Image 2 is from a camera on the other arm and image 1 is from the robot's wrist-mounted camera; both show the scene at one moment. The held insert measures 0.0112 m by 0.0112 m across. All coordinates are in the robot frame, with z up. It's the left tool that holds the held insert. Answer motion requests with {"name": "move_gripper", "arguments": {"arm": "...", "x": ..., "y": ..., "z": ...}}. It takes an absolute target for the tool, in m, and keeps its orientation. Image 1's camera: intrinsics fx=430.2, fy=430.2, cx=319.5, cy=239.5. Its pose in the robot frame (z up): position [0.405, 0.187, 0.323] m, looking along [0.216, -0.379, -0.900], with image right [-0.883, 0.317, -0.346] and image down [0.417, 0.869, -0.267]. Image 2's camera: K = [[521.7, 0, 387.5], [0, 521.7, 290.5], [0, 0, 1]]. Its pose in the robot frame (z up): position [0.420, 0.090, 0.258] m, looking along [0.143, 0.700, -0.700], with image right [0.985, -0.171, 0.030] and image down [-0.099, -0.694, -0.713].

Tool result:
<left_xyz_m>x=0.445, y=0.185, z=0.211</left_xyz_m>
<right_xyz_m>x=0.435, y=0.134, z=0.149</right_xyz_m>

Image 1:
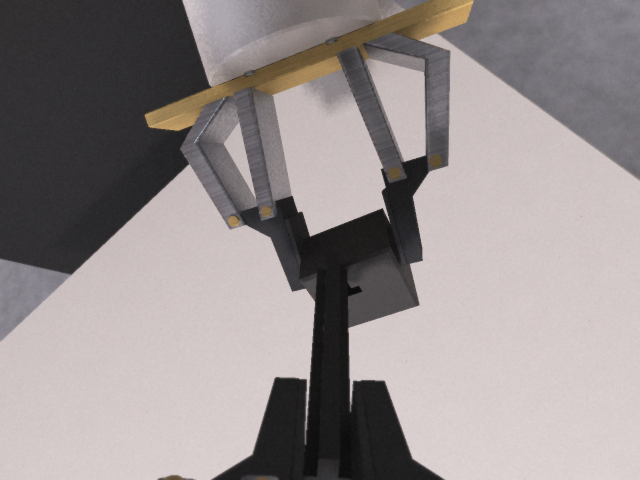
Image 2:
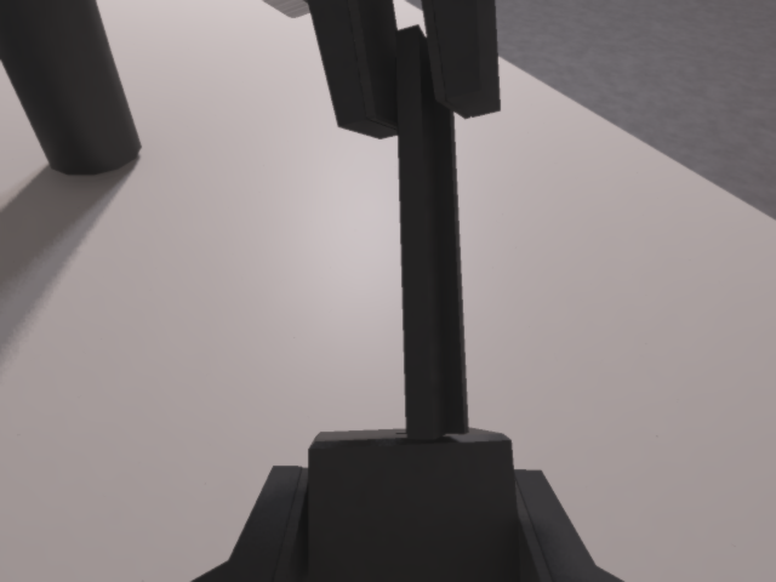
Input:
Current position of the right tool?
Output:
x=0.435, y=0.134, z=0.149

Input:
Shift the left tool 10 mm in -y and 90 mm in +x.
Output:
{"name": "move_gripper", "arguments": {"arm": "left", "x": 0.535, "y": 0.175, "z": 0.211}}
